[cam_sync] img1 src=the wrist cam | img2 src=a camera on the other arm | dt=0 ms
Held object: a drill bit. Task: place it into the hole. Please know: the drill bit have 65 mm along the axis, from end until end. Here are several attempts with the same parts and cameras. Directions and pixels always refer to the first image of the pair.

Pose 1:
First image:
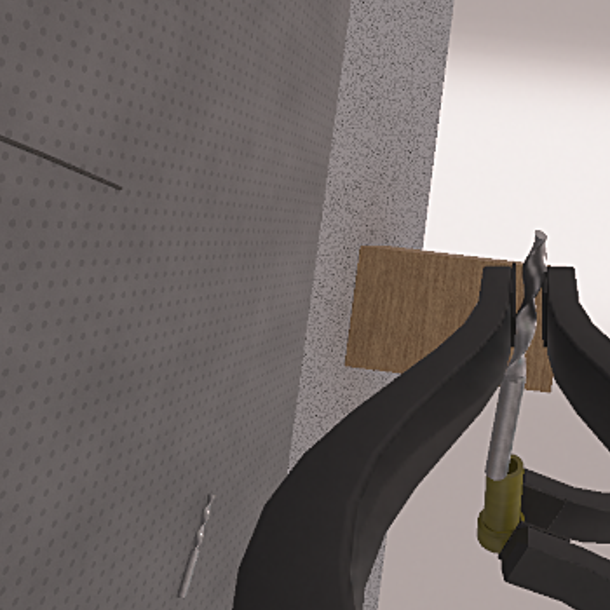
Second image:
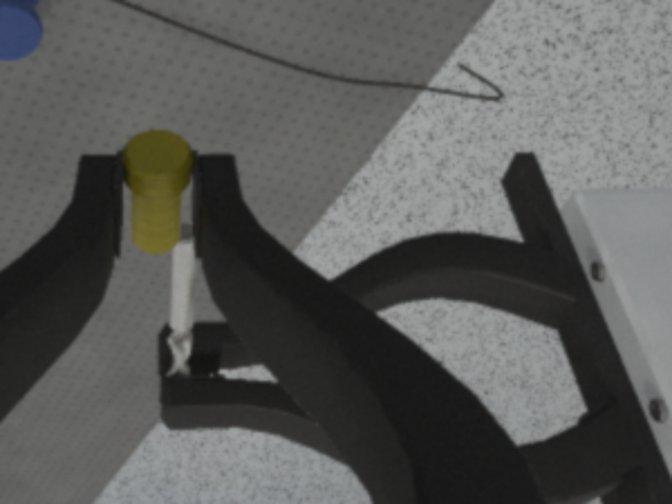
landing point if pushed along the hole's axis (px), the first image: (495, 481)

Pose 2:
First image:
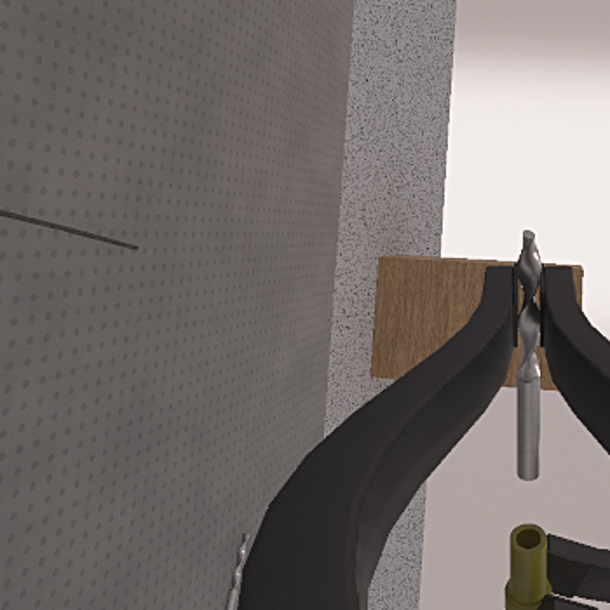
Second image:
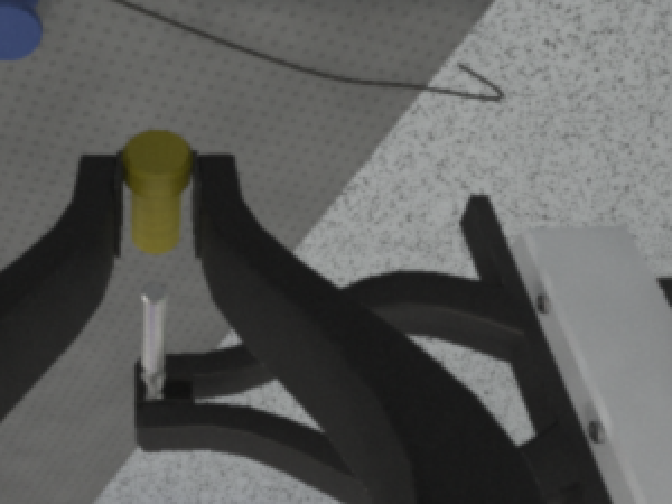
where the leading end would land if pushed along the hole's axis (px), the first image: (528, 538)

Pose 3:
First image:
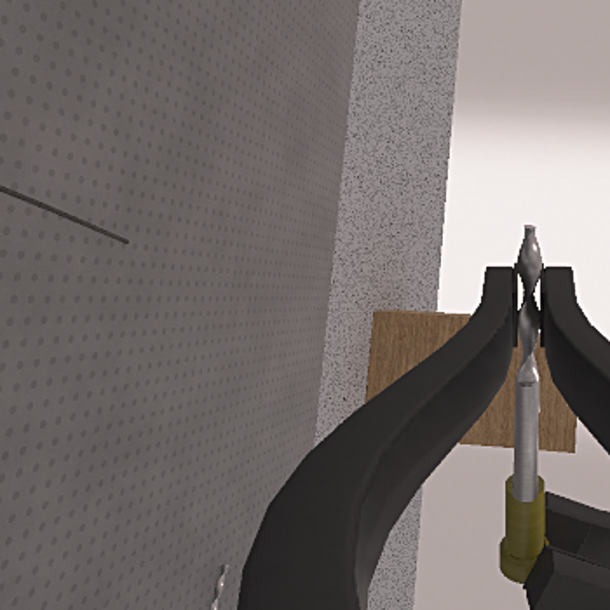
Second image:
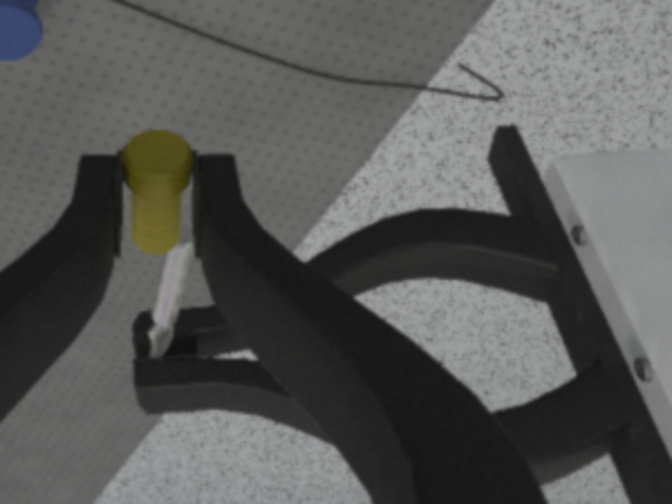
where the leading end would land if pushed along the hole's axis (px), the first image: (525, 498)
